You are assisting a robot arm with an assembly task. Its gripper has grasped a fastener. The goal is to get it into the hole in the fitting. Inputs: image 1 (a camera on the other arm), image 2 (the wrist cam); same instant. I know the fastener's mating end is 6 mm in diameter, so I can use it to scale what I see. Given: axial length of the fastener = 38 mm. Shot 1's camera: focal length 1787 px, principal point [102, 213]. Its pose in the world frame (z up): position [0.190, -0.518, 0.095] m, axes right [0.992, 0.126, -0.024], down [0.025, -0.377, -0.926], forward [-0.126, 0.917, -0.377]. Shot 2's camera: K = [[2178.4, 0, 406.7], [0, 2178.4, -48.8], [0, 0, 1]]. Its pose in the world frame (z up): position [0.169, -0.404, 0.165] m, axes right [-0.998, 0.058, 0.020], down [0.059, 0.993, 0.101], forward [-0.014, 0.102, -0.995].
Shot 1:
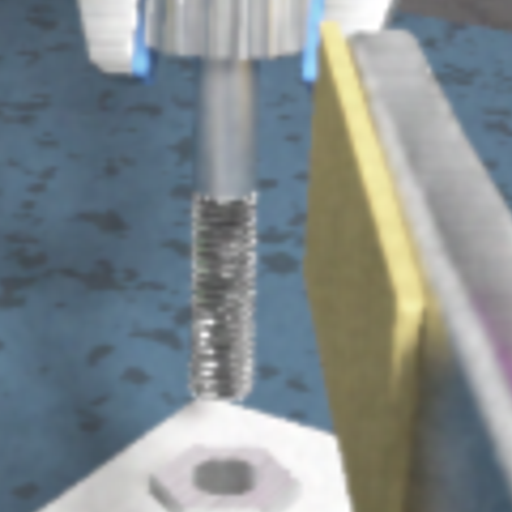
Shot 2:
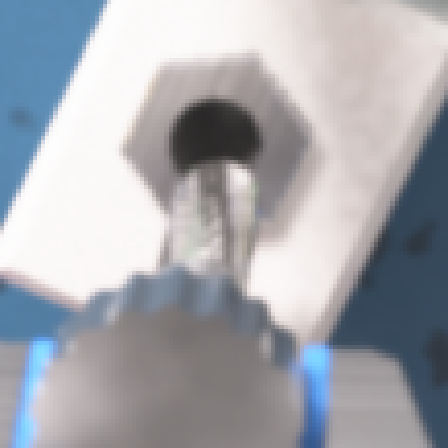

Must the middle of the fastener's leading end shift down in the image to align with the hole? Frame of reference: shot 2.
no
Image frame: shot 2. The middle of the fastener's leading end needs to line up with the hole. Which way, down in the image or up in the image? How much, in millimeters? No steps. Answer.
2.6 mm up
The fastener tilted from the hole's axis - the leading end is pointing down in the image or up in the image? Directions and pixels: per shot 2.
up
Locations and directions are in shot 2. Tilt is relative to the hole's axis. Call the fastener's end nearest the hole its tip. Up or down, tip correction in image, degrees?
Down 6.0°
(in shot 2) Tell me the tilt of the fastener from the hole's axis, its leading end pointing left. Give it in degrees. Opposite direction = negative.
-0.3
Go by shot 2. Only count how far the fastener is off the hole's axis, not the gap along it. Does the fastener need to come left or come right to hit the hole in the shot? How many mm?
Left, 0.7 mm
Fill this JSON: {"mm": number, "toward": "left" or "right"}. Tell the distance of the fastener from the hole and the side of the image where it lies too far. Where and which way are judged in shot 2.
{"mm": 0.7, "toward": "right"}
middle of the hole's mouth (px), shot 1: [225, 476]
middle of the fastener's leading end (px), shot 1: [220, 390]
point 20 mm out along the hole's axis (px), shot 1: [225, 279]
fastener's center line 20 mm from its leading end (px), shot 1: [224, 180]
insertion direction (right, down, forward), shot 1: [0.02, 0.93, 0.38]
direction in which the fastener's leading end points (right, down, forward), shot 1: [0.00, 0.96, 0.28]
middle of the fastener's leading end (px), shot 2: [218, 201]
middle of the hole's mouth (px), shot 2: [215, 144]
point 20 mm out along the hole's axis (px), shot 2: [193, 204]
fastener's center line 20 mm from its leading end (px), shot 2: [194, 307]
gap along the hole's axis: 7.6 mm
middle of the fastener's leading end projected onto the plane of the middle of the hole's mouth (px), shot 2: [225, 179]
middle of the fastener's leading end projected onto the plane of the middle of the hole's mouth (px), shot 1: [220, 462]
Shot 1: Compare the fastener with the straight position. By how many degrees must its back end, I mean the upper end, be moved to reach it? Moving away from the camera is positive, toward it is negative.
-5.9°
